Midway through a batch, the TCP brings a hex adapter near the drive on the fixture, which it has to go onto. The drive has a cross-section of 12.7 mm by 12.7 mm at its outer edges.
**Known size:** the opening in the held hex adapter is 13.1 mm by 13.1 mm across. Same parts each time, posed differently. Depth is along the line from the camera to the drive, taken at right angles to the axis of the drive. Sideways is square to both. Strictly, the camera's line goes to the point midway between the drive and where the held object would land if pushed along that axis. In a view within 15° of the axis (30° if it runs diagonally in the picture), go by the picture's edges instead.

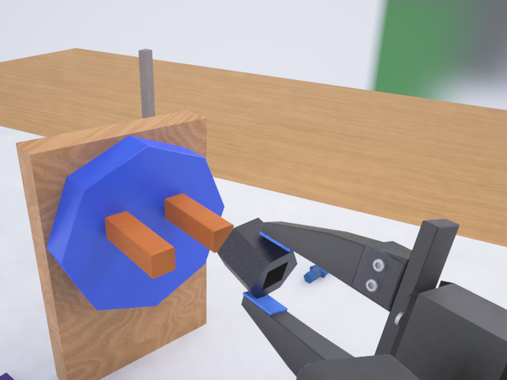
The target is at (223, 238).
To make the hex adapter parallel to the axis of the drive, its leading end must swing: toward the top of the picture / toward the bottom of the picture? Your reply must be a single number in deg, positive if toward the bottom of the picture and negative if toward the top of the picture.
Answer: 11
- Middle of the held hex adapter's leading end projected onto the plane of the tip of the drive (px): (223, 230)
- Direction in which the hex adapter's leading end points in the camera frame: [-0.63, -0.58, 0.51]

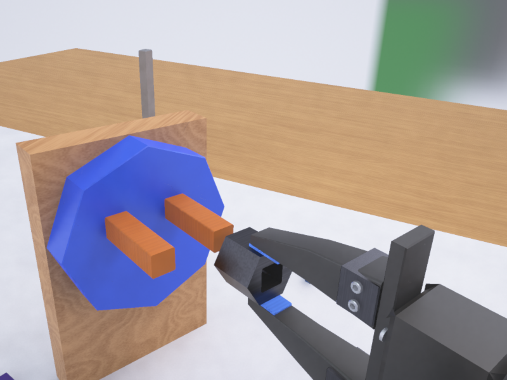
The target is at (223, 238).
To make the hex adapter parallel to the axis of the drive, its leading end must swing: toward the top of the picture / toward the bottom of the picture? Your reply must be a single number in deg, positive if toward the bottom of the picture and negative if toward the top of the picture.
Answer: -1
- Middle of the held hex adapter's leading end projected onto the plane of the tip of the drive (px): (223, 244)
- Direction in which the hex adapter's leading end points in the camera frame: [-0.65, -0.31, 0.69]

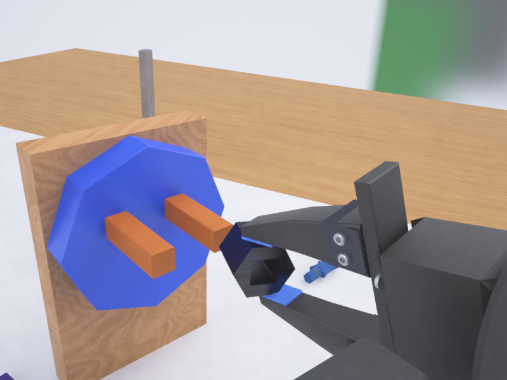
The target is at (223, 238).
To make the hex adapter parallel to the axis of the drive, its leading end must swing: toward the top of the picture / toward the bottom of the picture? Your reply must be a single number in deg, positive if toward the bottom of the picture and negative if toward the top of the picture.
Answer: 15
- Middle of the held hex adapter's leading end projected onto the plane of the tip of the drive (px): (230, 232)
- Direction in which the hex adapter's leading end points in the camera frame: [-0.31, -0.41, 0.86]

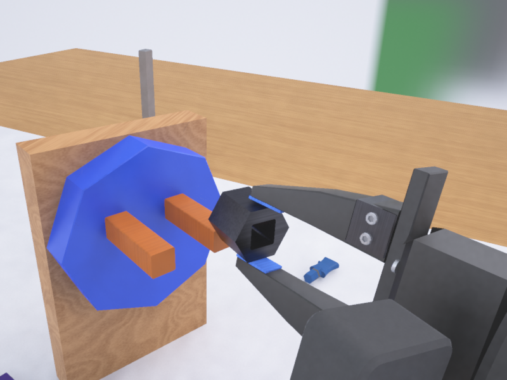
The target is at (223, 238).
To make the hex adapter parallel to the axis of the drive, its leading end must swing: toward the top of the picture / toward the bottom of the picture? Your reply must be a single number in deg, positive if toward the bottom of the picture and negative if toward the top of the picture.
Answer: 5
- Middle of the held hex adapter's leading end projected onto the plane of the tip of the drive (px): (230, 210)
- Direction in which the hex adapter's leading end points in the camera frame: [-0.55, -0.36, 0.76]

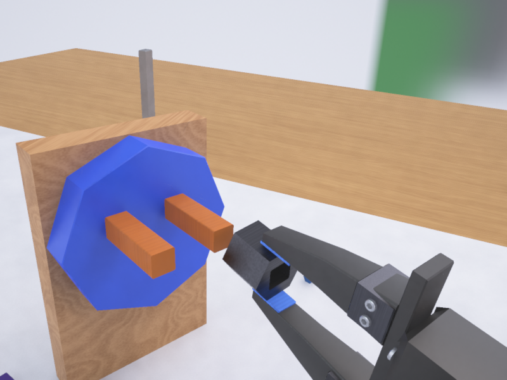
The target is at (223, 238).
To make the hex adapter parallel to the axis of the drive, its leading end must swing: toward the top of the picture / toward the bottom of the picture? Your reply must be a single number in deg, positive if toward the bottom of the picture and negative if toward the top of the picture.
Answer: 6
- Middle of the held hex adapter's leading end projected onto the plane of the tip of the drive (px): (230, 236)
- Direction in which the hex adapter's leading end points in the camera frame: [-0.65, -0.47, 0.60]

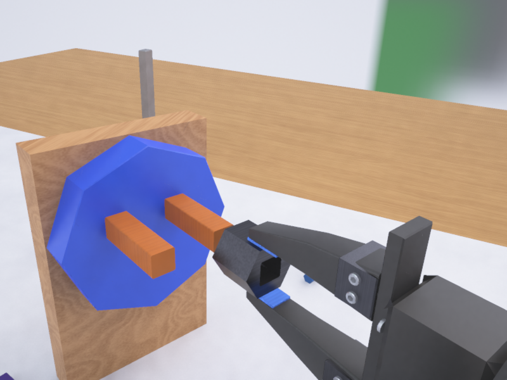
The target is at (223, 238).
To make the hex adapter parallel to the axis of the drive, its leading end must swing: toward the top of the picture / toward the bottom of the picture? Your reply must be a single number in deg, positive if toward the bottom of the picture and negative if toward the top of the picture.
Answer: 0
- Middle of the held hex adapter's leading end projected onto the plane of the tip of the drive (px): (223, 238)
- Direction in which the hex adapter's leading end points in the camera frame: [-0.66, -0.35, 0.66]

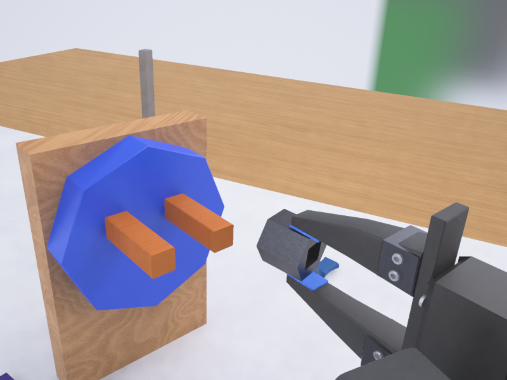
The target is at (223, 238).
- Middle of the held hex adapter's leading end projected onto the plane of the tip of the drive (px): (260, 227)
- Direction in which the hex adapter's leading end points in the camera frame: [-0.79, -0.36, 0.50]

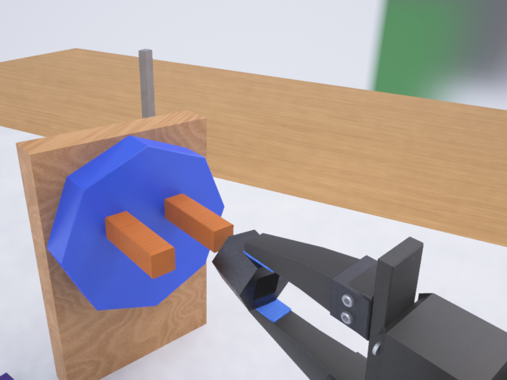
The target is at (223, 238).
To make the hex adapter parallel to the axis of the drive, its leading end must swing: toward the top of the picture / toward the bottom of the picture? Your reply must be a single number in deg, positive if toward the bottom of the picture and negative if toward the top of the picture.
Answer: 11
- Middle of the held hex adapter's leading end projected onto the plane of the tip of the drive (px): (222, 243)
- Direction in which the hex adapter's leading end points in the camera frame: [-0.55, -0.50, 0.67]
